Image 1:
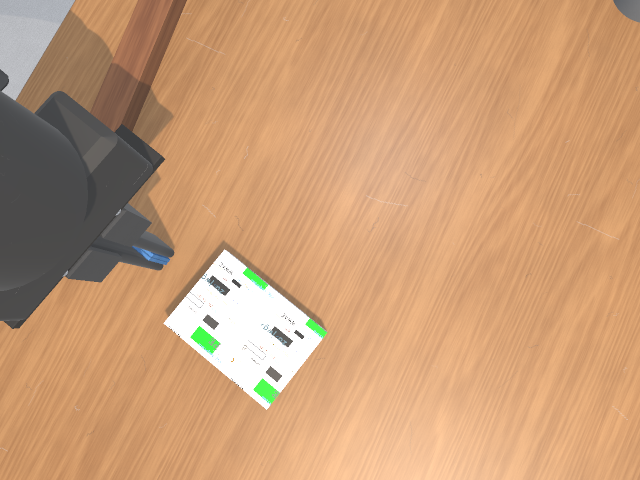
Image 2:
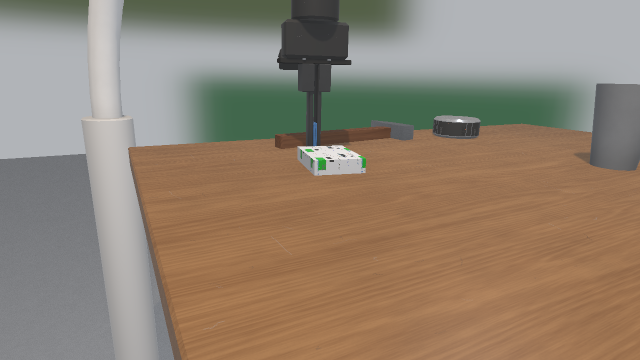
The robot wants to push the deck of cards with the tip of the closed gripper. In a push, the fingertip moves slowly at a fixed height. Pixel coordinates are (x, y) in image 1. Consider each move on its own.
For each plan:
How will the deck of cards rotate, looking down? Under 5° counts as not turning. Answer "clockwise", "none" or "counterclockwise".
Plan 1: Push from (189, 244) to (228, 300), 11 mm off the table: none
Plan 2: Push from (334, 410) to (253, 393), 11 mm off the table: clockwise
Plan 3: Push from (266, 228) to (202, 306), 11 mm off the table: counterclockwise
